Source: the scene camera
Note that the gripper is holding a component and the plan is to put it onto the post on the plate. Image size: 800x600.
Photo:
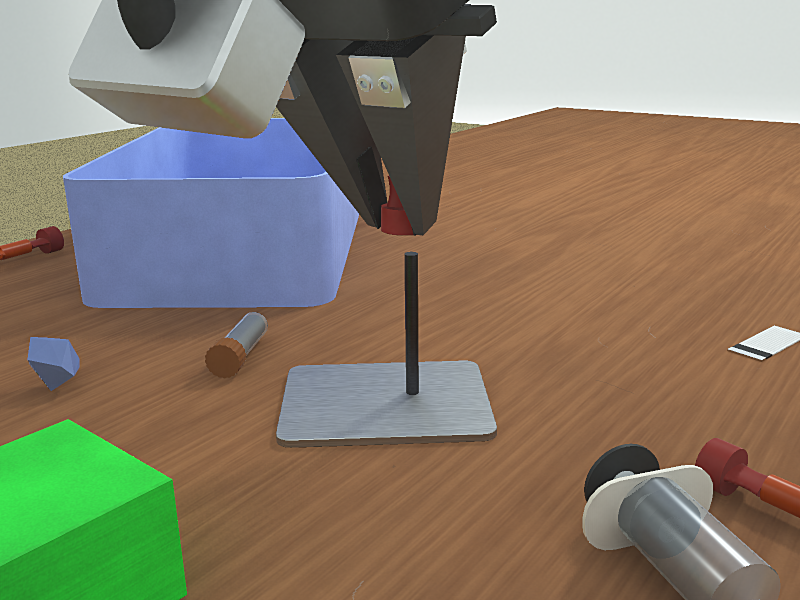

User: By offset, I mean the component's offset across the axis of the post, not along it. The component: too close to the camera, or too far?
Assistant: Too far
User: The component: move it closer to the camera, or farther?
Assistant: Closer
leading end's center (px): (402, 231)
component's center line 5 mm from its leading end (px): (402, 218)
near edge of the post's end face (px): (411, 255)
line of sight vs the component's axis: 77.9 degrees
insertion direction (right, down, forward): [0.01, 0.94, 0.35]
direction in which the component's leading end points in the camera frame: [-0.03, 0.96, 0.29]
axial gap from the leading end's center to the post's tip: 8.5 mm
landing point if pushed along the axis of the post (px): (402, 251)
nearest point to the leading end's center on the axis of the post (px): (410, 232)
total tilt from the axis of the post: 4.1 degrees
